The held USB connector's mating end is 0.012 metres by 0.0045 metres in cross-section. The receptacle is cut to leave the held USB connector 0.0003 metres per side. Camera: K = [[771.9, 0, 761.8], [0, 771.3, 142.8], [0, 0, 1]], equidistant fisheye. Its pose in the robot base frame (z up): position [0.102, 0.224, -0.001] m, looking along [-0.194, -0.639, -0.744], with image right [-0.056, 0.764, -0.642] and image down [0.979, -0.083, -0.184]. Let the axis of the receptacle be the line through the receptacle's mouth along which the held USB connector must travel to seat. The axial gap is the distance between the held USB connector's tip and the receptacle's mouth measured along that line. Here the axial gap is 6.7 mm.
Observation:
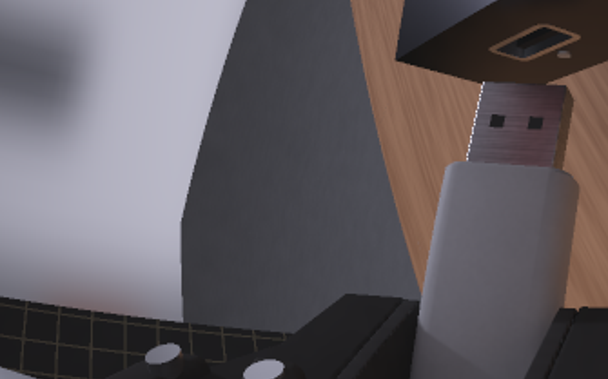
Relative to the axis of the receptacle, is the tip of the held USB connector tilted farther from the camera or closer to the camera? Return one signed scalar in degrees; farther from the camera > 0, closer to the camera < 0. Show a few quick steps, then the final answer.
If it were straight, the held USB connector would be seen about 73° from end-on
It's seen about 66° from end-on
Its tail end leans 73 - 66 = 7° closer to the camera, so its tip points farther from the camera
Answer: +7
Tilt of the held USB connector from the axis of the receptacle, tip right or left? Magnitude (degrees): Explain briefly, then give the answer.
Tip at [528, 90]
30 mm back along its center line: [490, 312]
If it were straight, that would be at [515, 317]
The difference has a component of 24.6 px left
At about 7.94 px/mm, that's 24.6 / 7.94 = 3.1 mm
Its tail end leans asin(3.1 / 30) = 6° that way, so its tip points right
Answer: 6° right
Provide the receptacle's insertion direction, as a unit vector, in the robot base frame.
[-1.00, -0.07, 0.00]
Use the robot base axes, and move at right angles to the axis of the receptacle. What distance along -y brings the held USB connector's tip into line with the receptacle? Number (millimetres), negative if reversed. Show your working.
Move right ≈ 0.0 mm, along [-0.04, 0.53, -0.85]
Move farther from the camera ≈ 0.0 mm, along [0.06, -0.85, -0.53]
y: 0.0 × 0.53 + 0.0 × -0.85 = 0.0 mm
Answer: 0.0
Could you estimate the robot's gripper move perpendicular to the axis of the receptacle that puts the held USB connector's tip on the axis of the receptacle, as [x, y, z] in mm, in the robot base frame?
[0.0, 0.0, 0.0]
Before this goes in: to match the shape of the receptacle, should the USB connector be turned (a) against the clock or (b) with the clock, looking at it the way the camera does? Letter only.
a
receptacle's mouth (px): [533, 43]
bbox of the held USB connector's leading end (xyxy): [482, 80, 575, 99]
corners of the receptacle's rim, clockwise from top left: [494, 49], [544, 26], [574, 36], [523, 58]
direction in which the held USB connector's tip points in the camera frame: [0.06, -0.92, 0.38]
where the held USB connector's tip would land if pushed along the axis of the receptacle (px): [533, 43]
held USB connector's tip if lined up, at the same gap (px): [528, 90]
